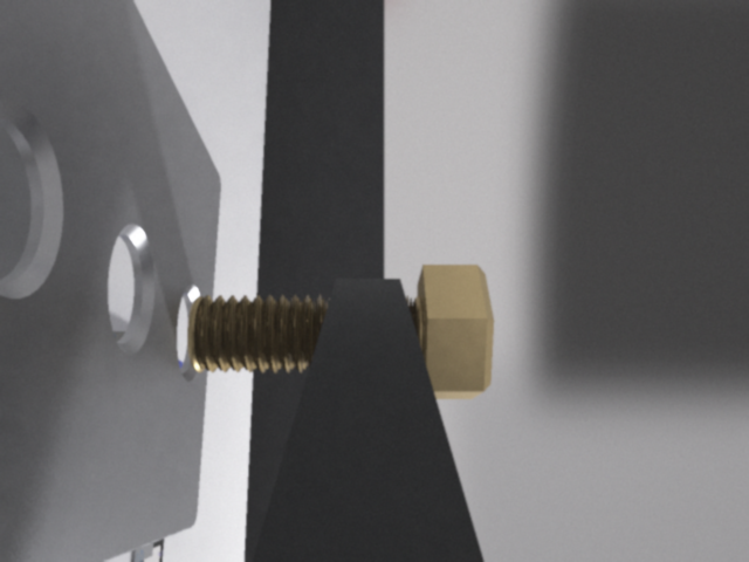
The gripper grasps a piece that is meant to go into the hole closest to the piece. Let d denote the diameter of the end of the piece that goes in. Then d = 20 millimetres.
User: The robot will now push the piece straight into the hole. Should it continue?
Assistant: Yes. It's lined up and straight, so guide it straight in.
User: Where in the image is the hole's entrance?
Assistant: (191, 332)
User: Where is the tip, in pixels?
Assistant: (197, 333)
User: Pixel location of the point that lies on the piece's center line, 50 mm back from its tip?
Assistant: (393, 333)
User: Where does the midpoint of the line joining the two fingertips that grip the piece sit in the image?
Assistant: (368, 323)
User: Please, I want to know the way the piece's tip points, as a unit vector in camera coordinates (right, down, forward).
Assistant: [-1.00, 0.00, 0.00]
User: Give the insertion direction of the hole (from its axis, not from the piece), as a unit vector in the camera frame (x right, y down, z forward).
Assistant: [-1.00, -0.01, -0.01]
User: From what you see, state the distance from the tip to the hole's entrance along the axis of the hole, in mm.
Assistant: 1.5 mm
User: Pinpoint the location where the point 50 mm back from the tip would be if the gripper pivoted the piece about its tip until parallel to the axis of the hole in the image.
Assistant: (393, 335)
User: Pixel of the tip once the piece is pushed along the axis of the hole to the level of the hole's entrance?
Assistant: (191, 333)
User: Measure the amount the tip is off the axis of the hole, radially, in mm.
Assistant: 0.3 mm
